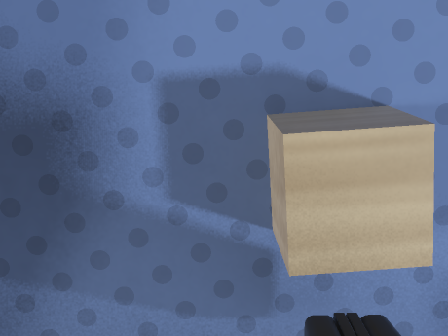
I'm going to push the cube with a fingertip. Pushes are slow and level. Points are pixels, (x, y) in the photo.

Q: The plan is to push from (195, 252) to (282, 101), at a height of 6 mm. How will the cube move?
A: It slides, and turns clockwise by about 25° (seen from above).
